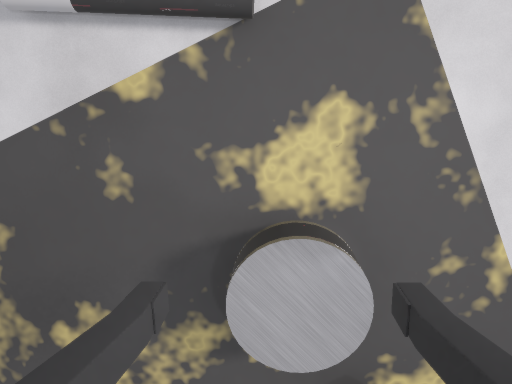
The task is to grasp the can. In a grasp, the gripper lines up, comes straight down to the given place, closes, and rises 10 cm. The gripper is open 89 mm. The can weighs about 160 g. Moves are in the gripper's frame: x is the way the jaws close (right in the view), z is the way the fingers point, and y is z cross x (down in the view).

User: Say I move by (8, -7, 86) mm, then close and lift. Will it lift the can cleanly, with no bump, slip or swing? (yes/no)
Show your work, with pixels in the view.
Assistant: Open fingertips: (219, 218) and (363, 217)
Their height above the table: 8 mm
Way in: clear.
The fingers overlap it by 27 mm from their tips.
They only catch its edge, so the first finger pushes it aside.
Answer: no

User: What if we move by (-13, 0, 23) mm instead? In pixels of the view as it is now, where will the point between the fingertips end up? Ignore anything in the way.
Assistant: (249, 272)

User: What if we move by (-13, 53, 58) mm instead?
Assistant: (255, 331)

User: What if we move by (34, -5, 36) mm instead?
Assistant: (347, 250)

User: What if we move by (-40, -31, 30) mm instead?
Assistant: (190, 203)

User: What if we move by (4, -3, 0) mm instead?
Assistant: (289, 290)

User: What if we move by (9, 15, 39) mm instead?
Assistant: (294, 285)

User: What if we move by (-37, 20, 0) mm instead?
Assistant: (189, 340)

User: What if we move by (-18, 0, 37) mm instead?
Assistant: (241, 260)
